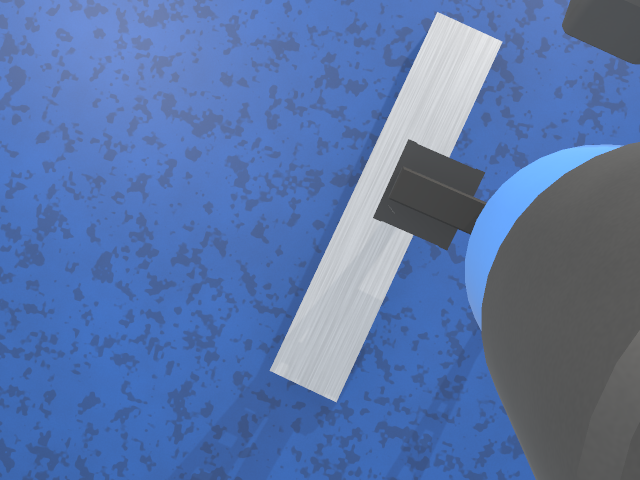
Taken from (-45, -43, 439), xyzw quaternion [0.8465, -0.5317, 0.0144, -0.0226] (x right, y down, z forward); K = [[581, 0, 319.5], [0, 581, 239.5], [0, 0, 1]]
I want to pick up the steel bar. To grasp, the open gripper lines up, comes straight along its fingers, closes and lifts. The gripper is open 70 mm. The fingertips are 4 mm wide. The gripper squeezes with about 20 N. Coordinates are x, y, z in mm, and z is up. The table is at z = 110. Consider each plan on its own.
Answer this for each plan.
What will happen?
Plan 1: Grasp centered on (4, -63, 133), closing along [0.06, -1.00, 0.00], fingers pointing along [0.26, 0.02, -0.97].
The fingers miss it, and close on air.
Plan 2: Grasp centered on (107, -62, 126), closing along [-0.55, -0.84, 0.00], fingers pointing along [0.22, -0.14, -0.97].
It slips out as the fingers close.
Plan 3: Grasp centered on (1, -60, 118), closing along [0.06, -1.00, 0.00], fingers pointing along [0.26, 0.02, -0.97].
It's held firmly, and lifts cleanly.
